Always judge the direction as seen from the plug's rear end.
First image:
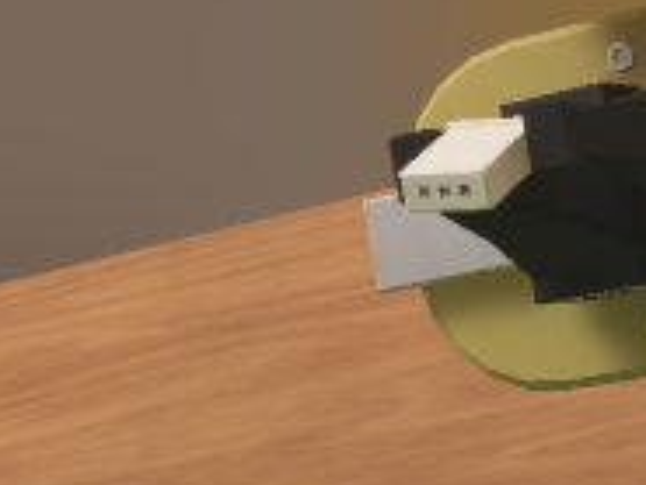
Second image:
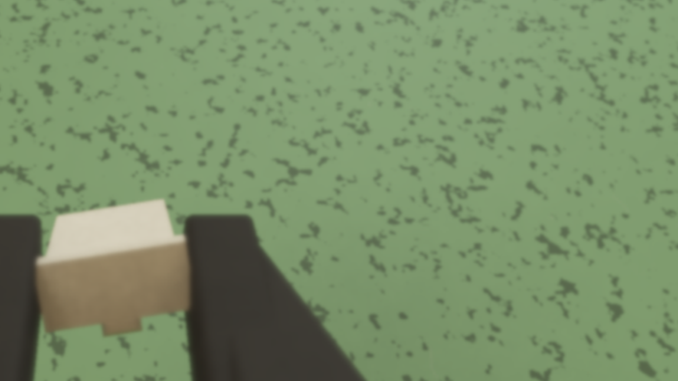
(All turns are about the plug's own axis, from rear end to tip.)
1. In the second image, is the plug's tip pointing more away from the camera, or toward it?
Away
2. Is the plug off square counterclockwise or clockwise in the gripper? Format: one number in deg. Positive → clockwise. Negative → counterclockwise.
-9
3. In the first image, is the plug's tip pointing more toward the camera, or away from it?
Toward
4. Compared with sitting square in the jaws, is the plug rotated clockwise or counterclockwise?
Counterclockwise
